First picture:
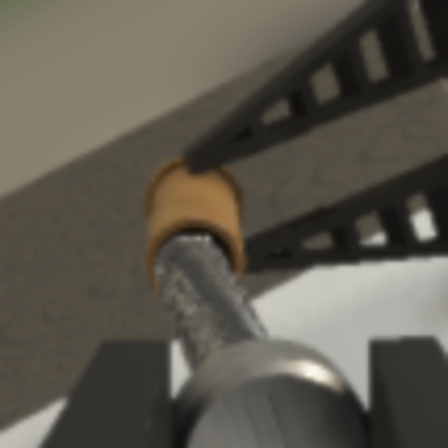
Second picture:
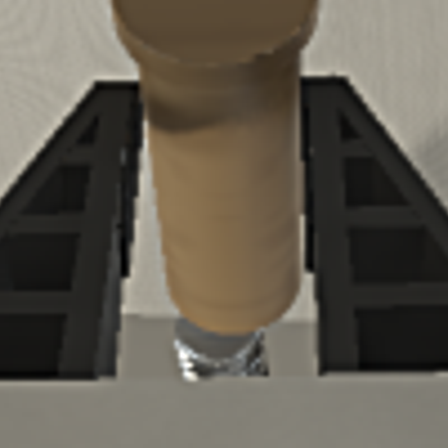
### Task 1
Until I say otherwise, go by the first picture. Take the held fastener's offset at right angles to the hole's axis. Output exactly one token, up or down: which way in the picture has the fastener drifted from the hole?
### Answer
up
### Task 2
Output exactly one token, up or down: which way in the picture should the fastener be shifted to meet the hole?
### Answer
down
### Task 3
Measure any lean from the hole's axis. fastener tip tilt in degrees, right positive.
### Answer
-7
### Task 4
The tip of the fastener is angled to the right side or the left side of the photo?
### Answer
It is angled to the left side.
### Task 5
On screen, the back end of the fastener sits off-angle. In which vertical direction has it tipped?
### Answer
Down
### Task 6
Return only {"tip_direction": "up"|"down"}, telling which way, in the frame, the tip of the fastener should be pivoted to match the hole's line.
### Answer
{"tip_direction": "down"}
